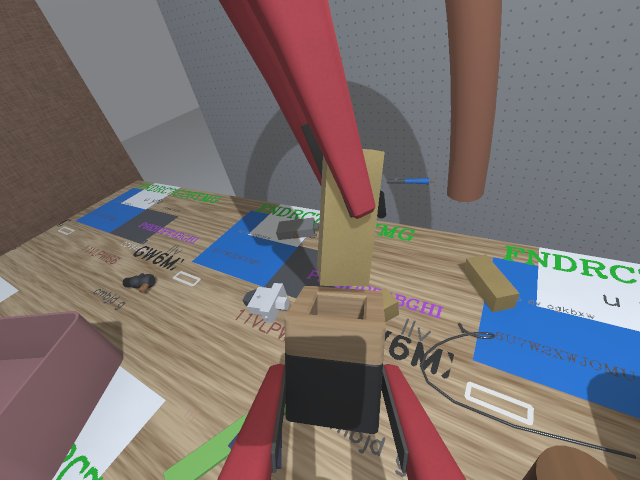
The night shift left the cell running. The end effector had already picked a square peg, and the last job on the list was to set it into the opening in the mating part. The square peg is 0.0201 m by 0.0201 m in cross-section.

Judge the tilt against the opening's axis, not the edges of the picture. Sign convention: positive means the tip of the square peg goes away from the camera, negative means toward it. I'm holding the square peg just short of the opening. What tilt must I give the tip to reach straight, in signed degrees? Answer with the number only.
-7
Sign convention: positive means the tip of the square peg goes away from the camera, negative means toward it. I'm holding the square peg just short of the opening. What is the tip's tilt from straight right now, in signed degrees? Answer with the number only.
7
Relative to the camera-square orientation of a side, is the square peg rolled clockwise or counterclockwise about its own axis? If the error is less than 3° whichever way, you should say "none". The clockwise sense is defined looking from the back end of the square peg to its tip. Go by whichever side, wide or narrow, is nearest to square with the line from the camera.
counterclockwise
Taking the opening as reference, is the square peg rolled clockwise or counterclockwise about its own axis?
counterclockwise
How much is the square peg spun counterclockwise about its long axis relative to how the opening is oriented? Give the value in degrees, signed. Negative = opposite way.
14
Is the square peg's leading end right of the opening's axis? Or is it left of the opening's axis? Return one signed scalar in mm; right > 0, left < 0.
0.7
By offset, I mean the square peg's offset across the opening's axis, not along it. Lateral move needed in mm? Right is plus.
-0.7 mm
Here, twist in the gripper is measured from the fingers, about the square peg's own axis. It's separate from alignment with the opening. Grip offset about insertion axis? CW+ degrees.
+8°
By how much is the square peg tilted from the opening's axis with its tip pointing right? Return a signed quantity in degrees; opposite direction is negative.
-3
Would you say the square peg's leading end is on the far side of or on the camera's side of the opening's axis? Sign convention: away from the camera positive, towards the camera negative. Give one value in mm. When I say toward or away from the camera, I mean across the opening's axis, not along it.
14.2
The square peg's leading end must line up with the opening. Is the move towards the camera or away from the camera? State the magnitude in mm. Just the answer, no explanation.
towards, 14.2 mm
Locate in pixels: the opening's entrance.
[338, 304]
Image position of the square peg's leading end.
[341, 275]
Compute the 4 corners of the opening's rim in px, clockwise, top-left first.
[317, 292], [364, 296], [363, 318], [308, 313]
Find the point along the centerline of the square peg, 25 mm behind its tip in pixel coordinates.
[345, 220]
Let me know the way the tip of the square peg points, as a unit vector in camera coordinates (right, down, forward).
[-0.05, 0.94, 0.32]
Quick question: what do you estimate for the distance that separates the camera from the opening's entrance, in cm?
12.2 cm
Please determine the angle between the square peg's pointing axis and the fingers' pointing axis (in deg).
26°
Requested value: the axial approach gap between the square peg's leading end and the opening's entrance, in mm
7.4 mm
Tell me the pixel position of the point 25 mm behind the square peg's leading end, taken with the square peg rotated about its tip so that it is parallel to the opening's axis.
[343, 218]
